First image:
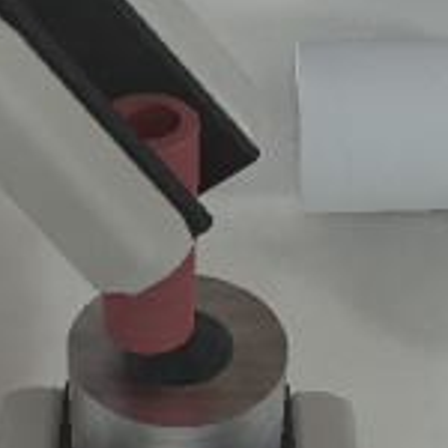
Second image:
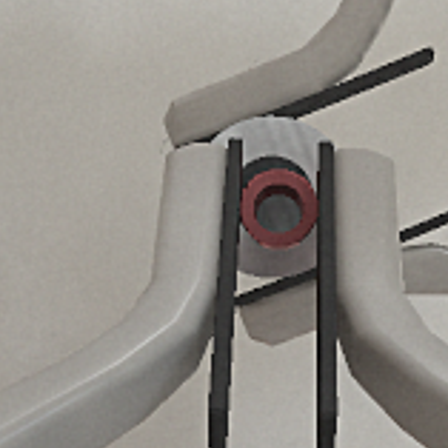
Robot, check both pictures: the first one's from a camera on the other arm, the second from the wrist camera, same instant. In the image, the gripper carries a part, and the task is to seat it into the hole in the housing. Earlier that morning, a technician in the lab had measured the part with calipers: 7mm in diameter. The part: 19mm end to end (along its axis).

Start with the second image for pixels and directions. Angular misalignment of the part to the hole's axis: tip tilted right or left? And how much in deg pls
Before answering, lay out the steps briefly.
Tip at [278, 216]
10 mm back along its center line: [278, 212]
If it were straight, that would be at [278, 212]
The difference has a component of 0.0 px right
At about 10.64 px/mm, that's 0.0 / 10.64 = 0.0 mm
Its back end leans asin(0.0 / 10) = 0° that way
Final answer: 0°
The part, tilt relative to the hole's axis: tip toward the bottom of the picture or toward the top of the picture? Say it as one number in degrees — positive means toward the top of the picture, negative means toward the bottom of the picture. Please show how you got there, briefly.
Tip at [278, 216]
10 mm back along its center line: [278, 212]
If it were straight, that would be at [278, 212]
The difference has a component of 0.0 px toward the top of the picture
At about 10.39 px/mm, that's 0.0 / 10.39 = 0.0 mm
Its back end leans asin(0.0 / 10) = 0° that way
Final answer: 0
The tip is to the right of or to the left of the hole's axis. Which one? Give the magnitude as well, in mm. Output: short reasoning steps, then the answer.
Tip at [278, 216], hole at [271, 196]
Gap along the axis ≈ 2.5 mm
Pushed straight in, it lands at [278, 217]
Its miss has a component of 7.3 px right
Scale that way ≈ 9.7 px/mm
Offset = 7.3 / 9.7 = 0.8 mm
Final answer: 0.8 mm right
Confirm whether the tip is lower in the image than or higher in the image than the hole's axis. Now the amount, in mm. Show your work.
Tip at [278, 216], hole at [271, 196]
Gap along the axis ≈ 2.5 mm
Pushed straight in, it lands at [278, 217]
Its miss has a component of 20.2 px toward the bottom of the picture
Scale that way ≈ 9.47 px/mm
Offset = 20.2 / 9.47 = 2.1 mm
Final answer: 2.1 mm lower
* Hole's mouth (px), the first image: [177, 345]
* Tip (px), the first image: [148, 321]
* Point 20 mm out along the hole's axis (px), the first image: [181, 138]
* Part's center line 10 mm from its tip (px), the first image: [148, 221]
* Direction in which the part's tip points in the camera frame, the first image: [-0.03, 0.87, 0.50]
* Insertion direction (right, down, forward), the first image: [-0.03, 0.87, 0.50]
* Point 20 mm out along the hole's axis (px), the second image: [270, 185]
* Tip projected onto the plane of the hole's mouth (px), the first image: [148, 344]
